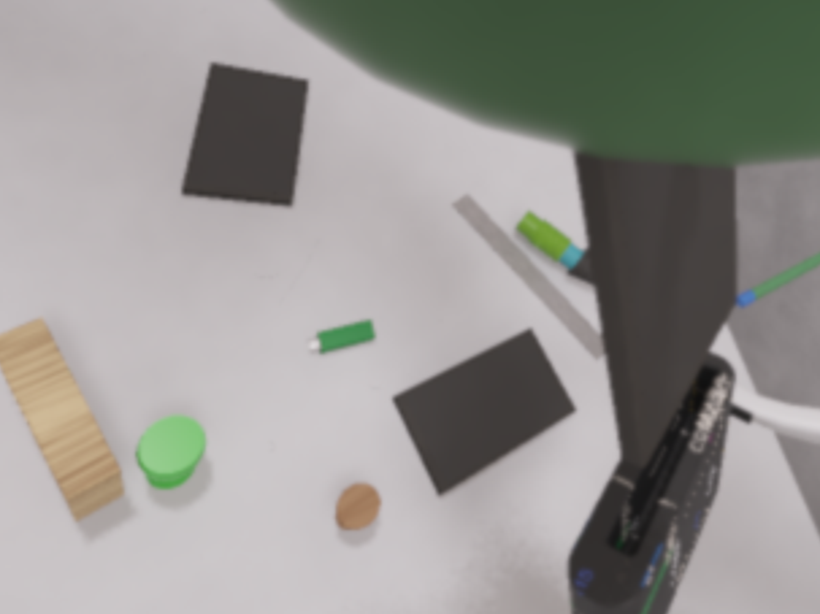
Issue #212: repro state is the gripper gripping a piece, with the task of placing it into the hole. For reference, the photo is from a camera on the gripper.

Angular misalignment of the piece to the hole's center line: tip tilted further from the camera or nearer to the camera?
Nearer
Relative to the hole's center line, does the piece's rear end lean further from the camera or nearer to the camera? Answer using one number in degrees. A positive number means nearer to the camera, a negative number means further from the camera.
-3
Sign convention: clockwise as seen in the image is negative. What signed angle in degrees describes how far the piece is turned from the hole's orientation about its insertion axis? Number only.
-2
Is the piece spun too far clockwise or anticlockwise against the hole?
clockwise
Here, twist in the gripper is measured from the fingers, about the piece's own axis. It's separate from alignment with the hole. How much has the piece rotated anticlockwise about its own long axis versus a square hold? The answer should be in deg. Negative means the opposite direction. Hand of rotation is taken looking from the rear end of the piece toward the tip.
-29
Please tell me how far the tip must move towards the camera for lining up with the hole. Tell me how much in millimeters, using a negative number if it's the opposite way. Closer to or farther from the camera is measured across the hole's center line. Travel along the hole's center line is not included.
9
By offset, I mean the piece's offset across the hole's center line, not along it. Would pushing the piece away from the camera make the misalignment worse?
Yes
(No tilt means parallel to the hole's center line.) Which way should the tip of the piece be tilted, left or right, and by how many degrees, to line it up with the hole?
Left, 6 degrees
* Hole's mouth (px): x=668, y=446
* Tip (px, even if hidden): x=684, y=371
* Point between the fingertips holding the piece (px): x=654, y=151
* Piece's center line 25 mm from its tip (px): x=680, y=307
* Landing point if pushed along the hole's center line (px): x=680, y=421
